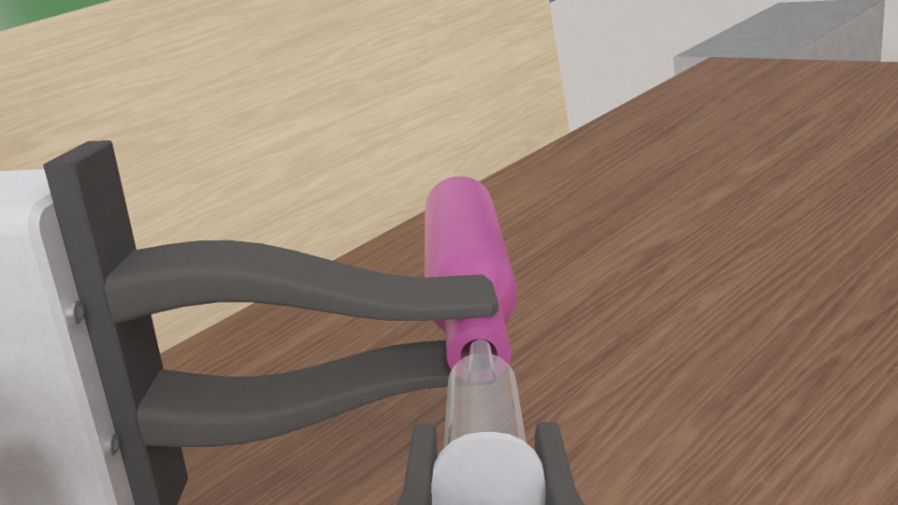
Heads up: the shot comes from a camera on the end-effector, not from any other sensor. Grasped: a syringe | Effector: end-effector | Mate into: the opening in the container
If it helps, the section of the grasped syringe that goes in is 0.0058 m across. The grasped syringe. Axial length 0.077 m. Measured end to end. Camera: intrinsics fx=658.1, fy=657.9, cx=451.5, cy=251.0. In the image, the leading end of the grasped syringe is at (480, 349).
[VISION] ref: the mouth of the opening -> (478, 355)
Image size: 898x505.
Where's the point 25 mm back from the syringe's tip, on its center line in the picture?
(482, 400)
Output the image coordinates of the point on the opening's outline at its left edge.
(460, 357)
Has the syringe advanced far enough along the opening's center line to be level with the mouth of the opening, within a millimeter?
yes
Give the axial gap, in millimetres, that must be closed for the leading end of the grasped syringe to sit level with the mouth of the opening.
0.5 mm
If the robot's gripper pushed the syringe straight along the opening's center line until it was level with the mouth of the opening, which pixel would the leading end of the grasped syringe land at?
(480, 347)
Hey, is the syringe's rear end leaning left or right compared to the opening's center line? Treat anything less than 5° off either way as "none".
none
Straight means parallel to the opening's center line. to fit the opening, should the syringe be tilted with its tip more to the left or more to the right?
left
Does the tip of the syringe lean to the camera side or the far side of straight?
It leans to the far side, by 9°.
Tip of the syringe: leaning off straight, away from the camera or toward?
Away
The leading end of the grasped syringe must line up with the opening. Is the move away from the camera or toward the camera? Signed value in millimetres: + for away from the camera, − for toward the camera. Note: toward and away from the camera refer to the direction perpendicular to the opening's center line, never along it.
+1.8
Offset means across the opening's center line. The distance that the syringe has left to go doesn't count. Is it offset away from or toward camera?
Toward
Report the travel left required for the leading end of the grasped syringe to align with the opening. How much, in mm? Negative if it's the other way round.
+0.5
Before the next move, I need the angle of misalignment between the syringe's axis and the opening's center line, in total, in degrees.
9
